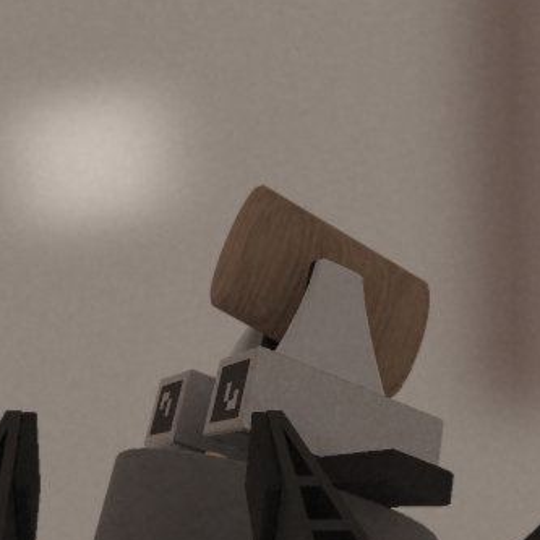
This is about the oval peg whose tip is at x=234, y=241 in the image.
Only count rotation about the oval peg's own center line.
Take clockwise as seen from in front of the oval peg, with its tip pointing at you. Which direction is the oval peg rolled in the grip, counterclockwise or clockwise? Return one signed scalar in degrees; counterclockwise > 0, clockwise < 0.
-6.7
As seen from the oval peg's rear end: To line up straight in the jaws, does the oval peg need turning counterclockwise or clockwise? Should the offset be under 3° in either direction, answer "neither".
clockwise
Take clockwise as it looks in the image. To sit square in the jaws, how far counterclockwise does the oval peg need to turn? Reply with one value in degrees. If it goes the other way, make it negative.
6.7
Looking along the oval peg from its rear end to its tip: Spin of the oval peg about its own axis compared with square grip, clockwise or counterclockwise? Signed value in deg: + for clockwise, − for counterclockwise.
-6.7
